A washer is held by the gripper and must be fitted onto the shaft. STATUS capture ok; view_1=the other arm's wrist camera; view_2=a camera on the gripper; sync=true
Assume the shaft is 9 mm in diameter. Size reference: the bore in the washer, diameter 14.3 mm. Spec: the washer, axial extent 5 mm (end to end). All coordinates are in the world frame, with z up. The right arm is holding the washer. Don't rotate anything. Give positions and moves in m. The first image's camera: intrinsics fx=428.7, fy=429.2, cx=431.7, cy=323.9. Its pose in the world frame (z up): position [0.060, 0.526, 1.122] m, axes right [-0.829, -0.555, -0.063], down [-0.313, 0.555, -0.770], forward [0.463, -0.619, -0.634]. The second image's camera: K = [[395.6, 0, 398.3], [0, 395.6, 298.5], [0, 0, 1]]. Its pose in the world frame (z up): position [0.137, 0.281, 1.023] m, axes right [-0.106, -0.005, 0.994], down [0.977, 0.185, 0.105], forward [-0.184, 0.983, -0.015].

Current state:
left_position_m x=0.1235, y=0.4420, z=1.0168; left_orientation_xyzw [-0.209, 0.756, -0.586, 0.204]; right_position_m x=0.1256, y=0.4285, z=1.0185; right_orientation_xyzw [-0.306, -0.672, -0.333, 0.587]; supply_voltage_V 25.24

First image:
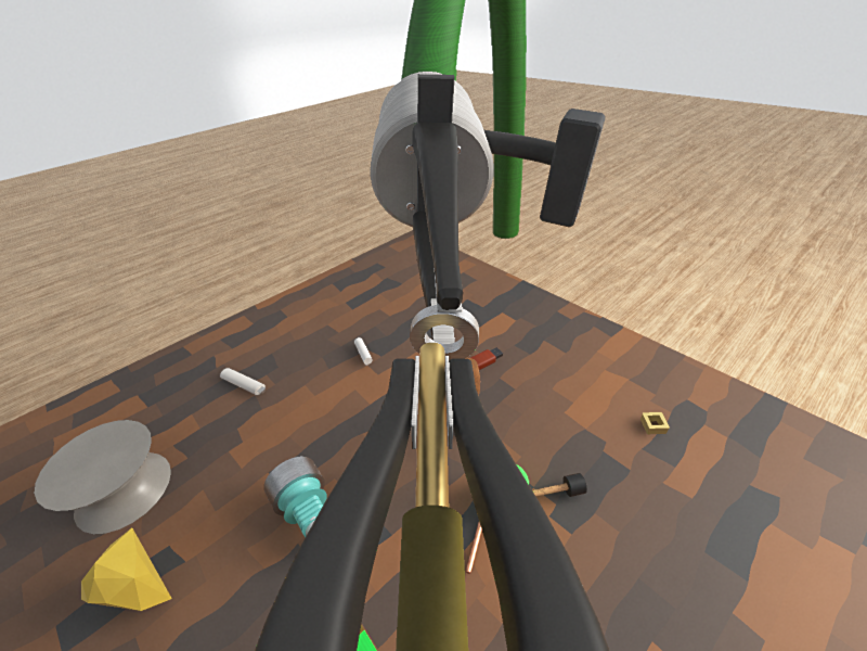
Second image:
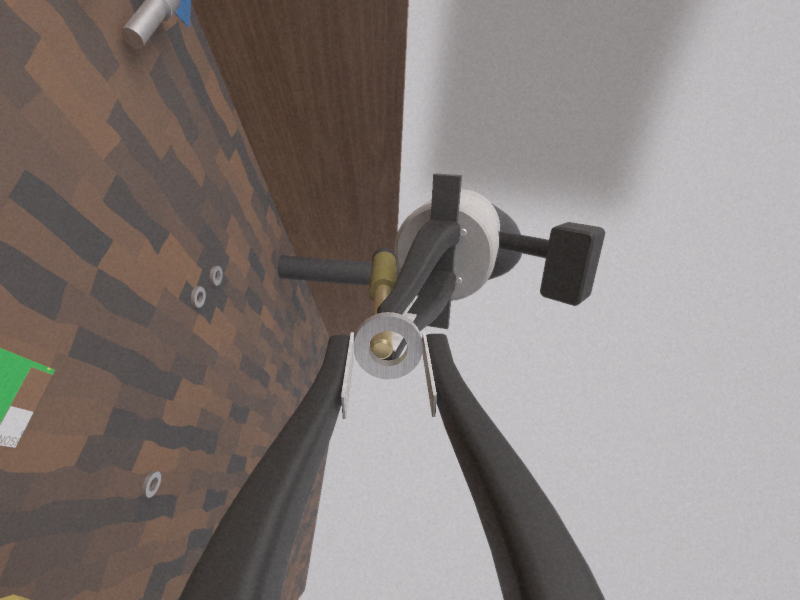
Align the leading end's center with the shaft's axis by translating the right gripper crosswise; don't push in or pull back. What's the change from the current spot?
x=0.0039, y=0.0023, z=-0.0024
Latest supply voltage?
25.24 V
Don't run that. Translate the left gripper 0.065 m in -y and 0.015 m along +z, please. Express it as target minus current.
x=0.0000, y=-0.0650, z=0.0150
